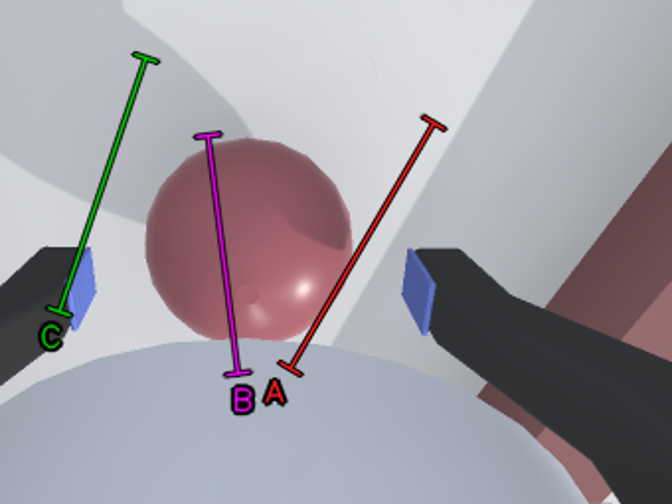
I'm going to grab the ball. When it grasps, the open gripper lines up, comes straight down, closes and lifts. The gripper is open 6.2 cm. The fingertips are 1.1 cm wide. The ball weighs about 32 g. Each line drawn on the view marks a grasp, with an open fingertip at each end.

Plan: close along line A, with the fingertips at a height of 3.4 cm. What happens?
It slips out as the fingers close.
